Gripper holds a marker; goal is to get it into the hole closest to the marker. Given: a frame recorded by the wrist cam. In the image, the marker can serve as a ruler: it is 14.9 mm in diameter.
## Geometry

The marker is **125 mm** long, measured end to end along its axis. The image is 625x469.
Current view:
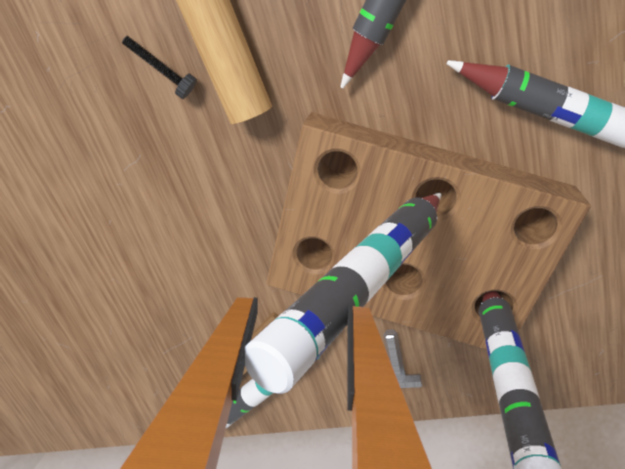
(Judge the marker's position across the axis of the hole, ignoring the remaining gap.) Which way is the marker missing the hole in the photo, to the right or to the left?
It's missing it to the right.

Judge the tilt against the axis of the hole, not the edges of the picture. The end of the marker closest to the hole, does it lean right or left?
It leans right.

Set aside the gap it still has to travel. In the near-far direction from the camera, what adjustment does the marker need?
Move it farther from the camera.

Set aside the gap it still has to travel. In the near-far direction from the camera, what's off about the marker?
It's too near the camera.

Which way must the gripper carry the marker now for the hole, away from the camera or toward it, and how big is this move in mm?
Away from the camera, 5.0 mm.
